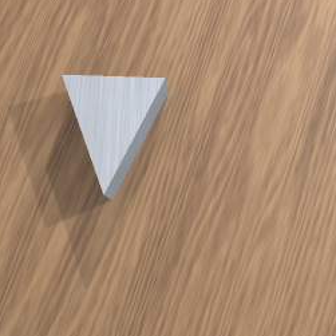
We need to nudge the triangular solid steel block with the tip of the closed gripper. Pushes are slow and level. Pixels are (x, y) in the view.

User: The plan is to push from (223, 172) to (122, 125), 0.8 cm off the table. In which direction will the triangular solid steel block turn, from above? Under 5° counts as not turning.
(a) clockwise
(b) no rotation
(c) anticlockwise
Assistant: b
